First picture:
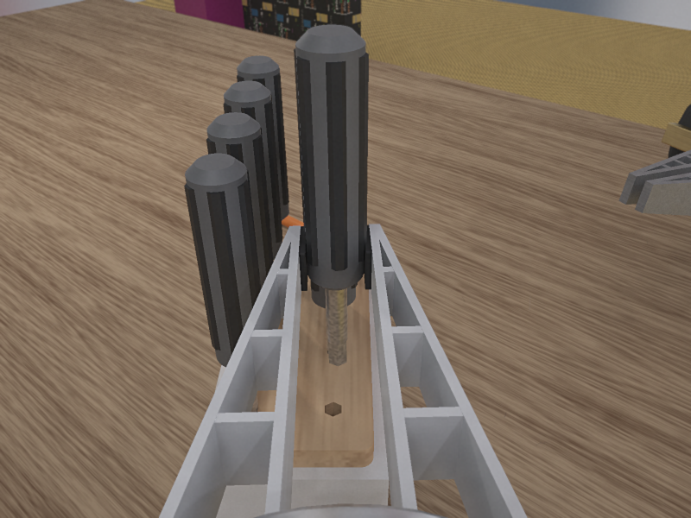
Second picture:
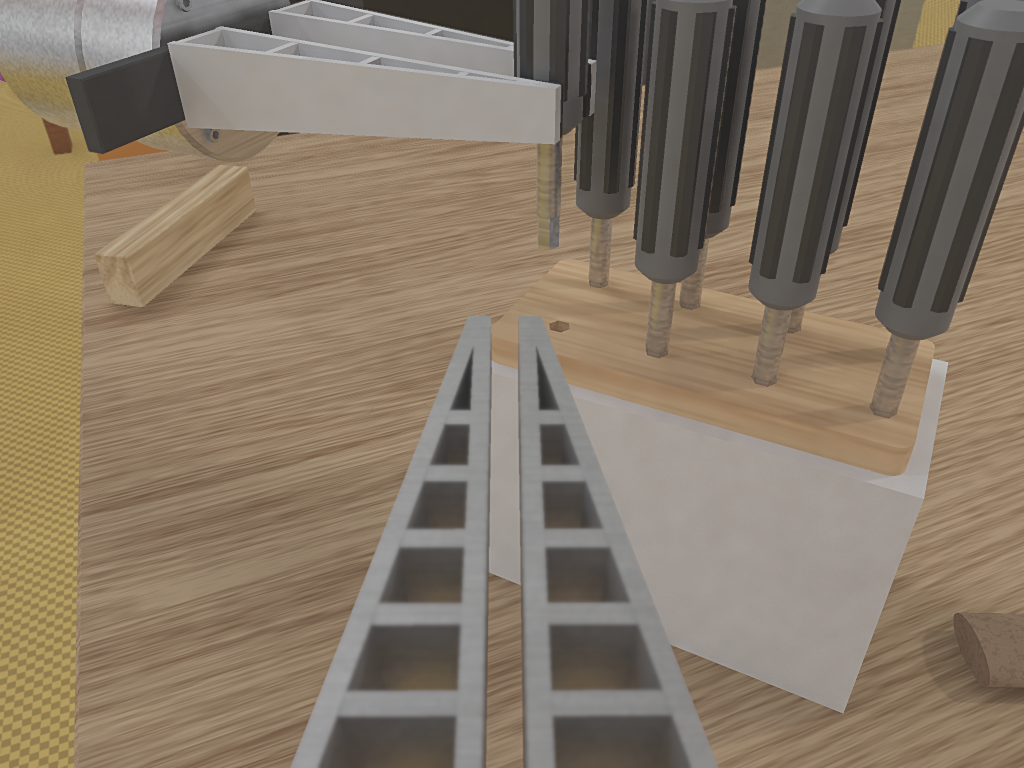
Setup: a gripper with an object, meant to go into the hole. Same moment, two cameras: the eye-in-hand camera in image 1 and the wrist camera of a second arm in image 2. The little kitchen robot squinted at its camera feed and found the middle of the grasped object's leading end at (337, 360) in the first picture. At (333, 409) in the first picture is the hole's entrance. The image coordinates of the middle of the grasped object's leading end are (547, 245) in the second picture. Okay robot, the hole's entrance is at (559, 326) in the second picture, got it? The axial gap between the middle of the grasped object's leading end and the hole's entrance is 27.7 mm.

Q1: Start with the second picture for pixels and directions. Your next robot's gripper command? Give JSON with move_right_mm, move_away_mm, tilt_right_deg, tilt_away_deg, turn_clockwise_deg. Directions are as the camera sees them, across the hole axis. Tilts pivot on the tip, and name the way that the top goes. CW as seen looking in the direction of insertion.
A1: {"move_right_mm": 3.9, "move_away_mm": 0.7, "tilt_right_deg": 0, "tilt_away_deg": 0, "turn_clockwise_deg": 2}
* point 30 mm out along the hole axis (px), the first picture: (331, 348)
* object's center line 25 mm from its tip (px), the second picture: (549, 161)
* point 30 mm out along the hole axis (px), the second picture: (561, 237)
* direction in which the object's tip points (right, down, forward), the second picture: [0.01, 0.81, 0.58]
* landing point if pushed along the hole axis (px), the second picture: (546, 327)
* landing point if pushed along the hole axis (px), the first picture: (339, 416)
